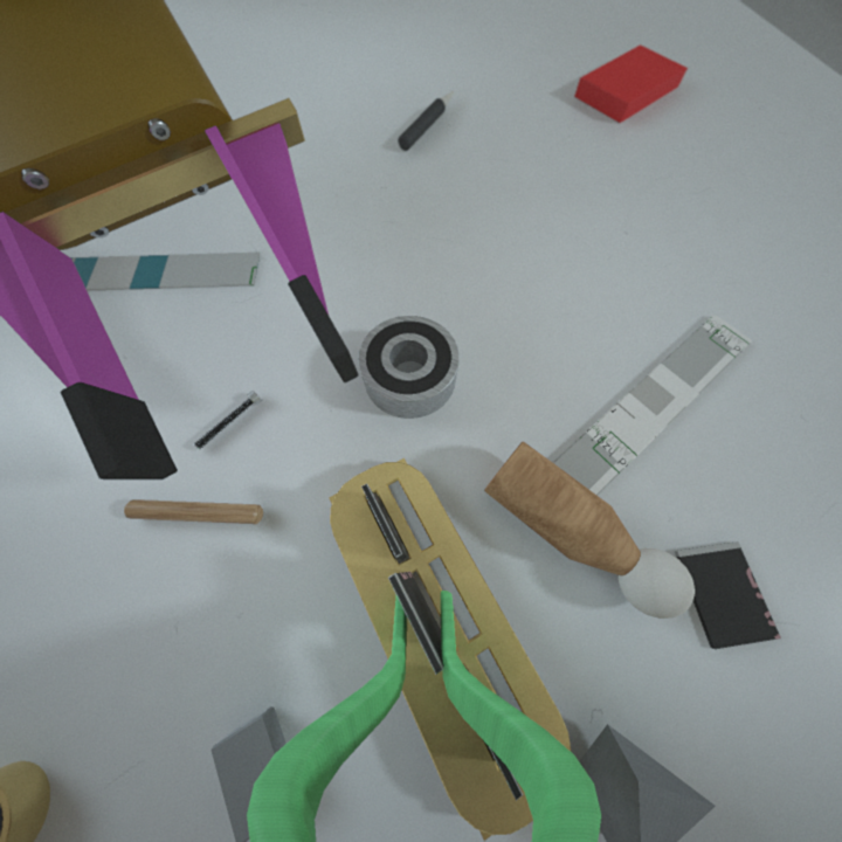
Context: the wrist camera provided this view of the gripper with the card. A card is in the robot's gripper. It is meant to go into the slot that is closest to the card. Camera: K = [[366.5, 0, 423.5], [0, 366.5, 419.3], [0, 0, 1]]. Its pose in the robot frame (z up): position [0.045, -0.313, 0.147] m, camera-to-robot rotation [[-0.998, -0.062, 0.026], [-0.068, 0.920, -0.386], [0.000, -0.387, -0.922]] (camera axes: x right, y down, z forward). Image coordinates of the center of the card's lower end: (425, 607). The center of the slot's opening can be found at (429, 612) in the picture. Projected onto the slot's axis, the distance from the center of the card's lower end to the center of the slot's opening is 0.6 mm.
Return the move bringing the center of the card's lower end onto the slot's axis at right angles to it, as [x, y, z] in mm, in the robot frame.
[-1.4, 1.3, 0.0]

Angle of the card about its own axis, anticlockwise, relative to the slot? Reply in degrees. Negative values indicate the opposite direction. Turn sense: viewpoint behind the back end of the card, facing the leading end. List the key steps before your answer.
Across its leading end, its midline runs from (407, 573) to (445, 644)
Matched to the slot, that would run from (408, 572) to (444, 645)
So it's rolled about 1° anticlockwise
Final answer: 1

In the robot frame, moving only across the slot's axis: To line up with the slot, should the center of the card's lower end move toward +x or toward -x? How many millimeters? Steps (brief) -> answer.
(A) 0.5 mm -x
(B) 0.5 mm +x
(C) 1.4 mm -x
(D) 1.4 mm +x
Move to the right ≈ 1.3 mm, along [-1.00, -0.07, 0.00]
Move toward the bottom of the picture ≈ 1.4 mm, along [-0.07, 1.00, 0.00]
x: 1.3 × -1.0 + 1.4 × -0.07 = -1.4 mm
Final answer: C

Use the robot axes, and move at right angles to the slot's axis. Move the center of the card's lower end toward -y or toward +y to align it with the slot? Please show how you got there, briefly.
Move to the right ≈ 1.3 mm, along [-1.00, -0.07, 0.00]
Move toward the bottom of the picture ≈ 1.4 mm, along [-0.07, 1.00, 0.00]
y: 1.3 × -0.07 + 1.4 × 1.0 = 1.3 mm
Final answer: +y

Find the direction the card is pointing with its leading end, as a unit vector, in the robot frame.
[-0.09, -0.03, -1.00]

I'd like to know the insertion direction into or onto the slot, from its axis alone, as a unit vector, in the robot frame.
[0.00, 0.00, -1.00]

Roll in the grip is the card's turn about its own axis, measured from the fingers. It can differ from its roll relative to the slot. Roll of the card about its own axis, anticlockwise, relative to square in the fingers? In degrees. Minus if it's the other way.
30

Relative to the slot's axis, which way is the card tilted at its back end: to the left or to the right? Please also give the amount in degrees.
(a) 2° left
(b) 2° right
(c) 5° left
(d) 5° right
c

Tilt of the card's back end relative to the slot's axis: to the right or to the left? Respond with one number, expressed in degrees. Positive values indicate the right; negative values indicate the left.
-5

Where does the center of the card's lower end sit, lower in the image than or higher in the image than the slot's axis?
higher

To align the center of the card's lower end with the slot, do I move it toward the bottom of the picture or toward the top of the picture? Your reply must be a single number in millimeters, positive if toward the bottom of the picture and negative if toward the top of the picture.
1.4
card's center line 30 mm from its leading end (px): (415, 620)
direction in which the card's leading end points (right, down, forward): [0.09, 0.37, 0.93]
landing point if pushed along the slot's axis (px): (425, 607)
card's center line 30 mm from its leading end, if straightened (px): (426, 617)
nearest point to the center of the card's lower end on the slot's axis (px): (429, 612)
